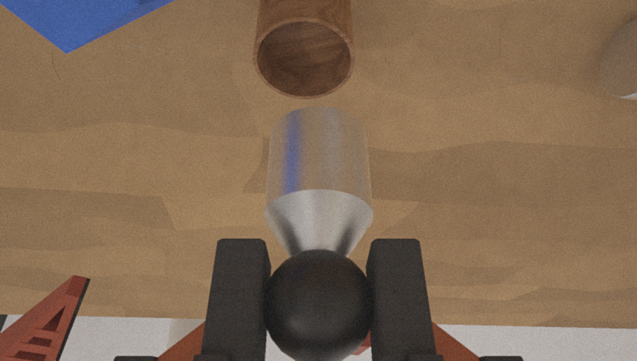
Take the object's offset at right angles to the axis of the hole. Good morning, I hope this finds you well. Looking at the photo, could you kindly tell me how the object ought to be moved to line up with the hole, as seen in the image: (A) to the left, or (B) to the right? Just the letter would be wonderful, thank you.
A
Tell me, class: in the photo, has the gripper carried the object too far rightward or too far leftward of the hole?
It has carried it too far rightward.
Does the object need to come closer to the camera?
Yes.
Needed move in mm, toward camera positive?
7 mm
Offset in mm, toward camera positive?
-7 mm
